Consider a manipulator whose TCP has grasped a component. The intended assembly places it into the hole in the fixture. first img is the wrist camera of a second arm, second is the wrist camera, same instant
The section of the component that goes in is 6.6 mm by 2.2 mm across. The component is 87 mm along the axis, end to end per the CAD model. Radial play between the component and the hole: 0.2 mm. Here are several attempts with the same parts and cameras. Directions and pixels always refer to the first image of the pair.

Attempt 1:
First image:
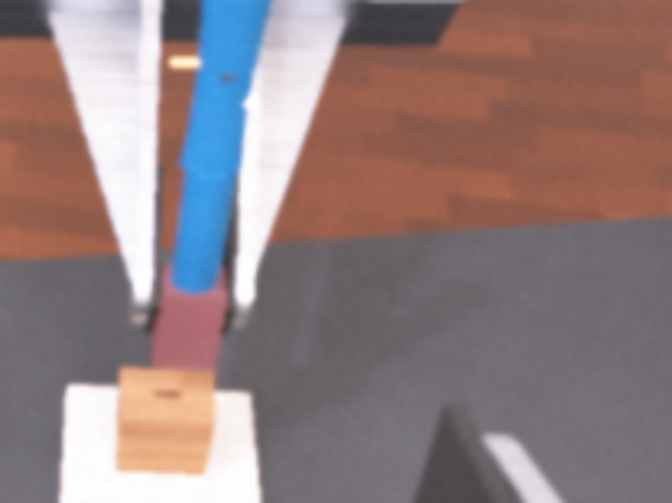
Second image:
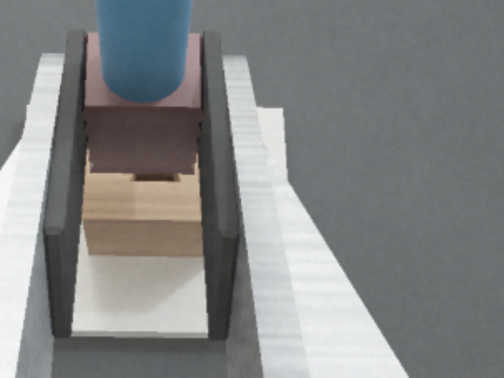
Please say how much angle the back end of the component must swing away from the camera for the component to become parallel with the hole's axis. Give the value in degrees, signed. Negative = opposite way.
-1
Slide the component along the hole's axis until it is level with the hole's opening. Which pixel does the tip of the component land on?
(176, 393)

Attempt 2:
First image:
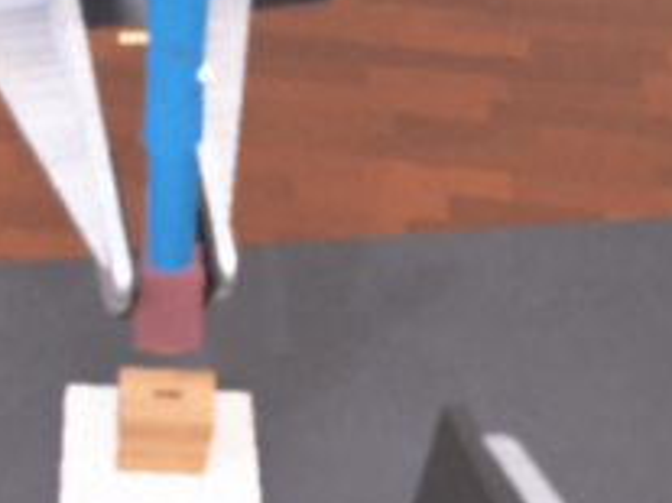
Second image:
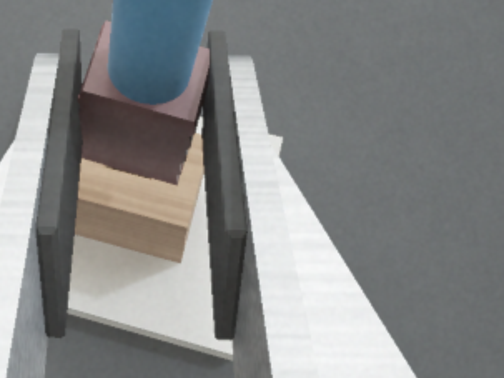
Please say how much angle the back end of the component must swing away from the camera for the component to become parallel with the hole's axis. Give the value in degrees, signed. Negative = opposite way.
-1
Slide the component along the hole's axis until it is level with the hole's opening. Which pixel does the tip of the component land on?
(161, 386)
